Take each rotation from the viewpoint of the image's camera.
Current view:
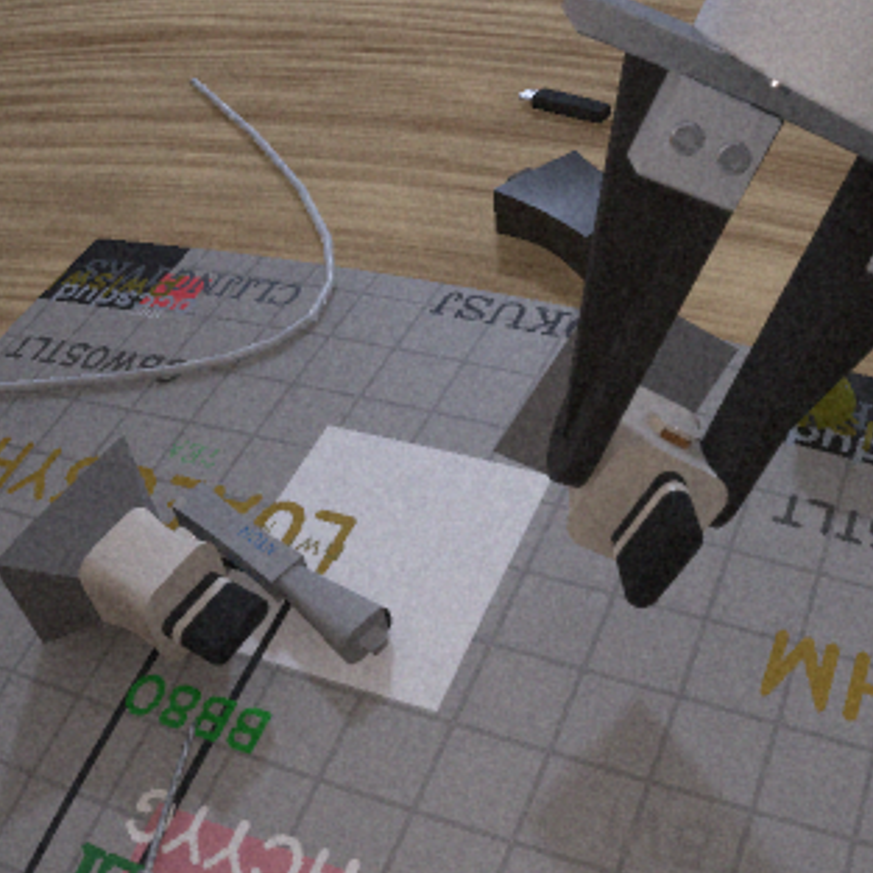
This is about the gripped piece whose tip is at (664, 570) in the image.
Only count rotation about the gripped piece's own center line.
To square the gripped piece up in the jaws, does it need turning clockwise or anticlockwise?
Anticlockwise
